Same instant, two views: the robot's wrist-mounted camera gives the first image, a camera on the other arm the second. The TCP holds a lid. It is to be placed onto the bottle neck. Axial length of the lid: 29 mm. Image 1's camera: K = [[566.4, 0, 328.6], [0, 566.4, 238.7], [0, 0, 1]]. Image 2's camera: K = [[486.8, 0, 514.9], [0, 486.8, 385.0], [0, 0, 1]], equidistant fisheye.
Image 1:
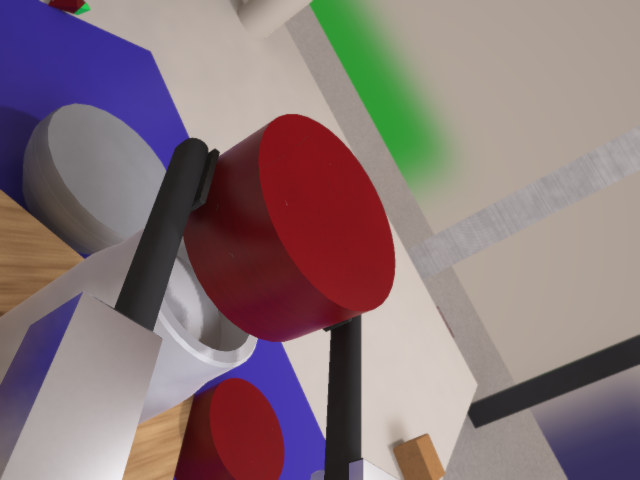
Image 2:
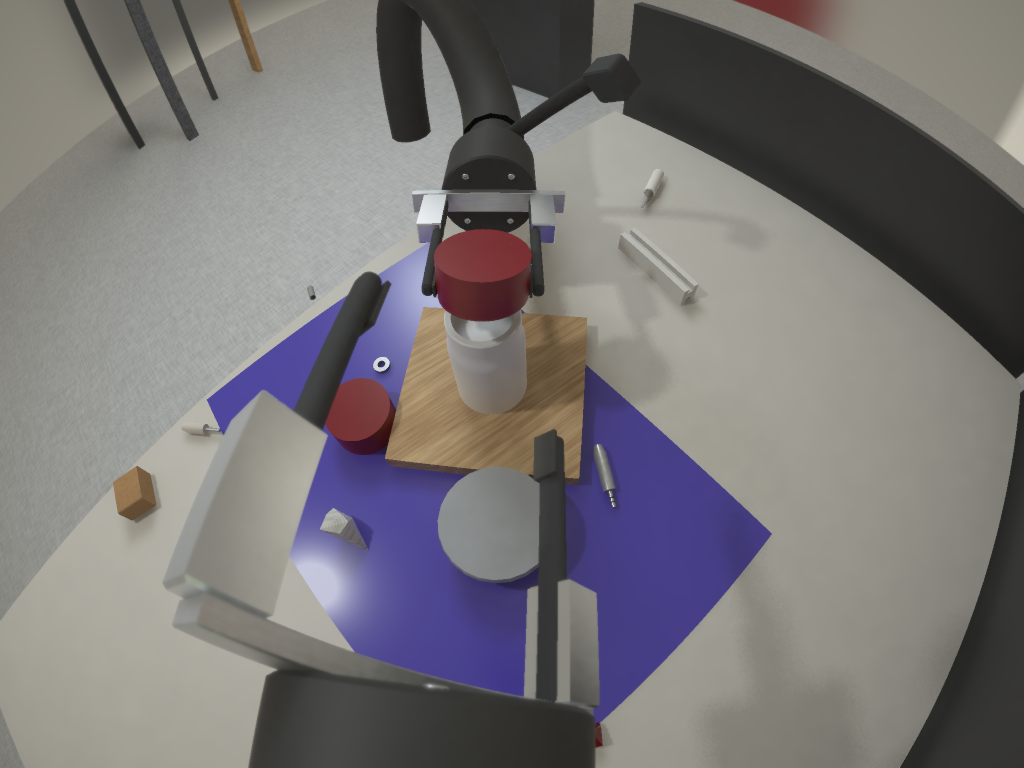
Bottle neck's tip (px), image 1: (207, 287)
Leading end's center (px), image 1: (259, 247)
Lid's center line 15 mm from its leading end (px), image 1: (297, 228)
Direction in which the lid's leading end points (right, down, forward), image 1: [-0.77, 0.37, 0.52]
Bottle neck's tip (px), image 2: (482, 315)
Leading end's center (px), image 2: (483, 292)
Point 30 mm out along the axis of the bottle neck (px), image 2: (478, 284)
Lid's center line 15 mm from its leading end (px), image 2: (482, 272)
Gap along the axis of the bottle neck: 23 mm
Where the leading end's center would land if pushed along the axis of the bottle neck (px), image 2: (486, 315)
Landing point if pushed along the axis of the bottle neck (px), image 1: (201, 282)

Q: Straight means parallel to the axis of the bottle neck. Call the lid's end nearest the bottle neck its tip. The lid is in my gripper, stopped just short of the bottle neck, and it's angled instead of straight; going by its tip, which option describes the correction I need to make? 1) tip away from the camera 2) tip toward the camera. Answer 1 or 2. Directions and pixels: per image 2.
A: 1

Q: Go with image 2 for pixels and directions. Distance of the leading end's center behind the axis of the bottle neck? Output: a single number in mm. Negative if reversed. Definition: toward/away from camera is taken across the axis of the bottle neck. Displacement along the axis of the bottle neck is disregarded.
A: 0

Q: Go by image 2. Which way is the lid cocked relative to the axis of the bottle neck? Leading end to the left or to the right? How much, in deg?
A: 5 degrees left

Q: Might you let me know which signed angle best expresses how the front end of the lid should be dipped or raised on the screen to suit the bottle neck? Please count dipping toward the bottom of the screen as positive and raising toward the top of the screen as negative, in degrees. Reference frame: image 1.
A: +3°

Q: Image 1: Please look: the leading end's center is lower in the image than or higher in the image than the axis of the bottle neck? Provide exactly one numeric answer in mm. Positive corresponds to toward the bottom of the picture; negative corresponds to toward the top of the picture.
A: -2
